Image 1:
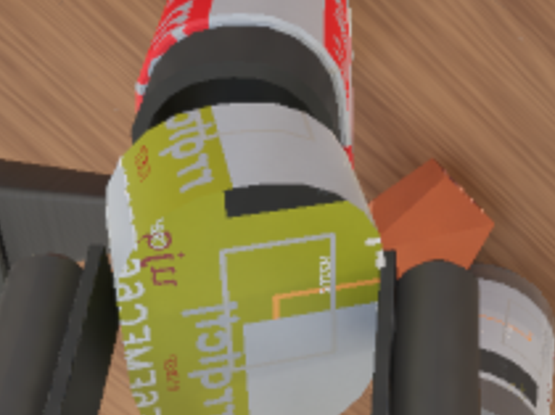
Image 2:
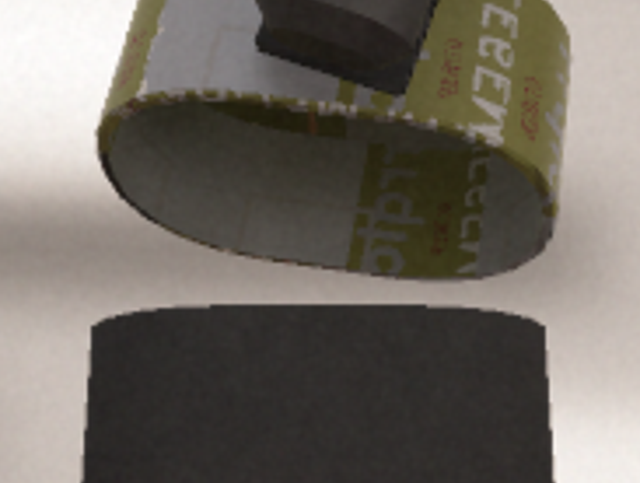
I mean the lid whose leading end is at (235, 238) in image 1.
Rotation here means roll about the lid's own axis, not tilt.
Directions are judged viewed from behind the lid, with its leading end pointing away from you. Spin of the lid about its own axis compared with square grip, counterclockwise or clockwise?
Clockwise
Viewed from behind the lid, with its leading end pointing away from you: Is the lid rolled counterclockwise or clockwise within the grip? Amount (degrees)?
Clockwise, 2°
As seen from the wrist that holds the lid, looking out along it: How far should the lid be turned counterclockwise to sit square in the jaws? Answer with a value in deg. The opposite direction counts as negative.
2
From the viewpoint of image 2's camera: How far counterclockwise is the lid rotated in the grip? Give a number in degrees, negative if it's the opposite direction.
2
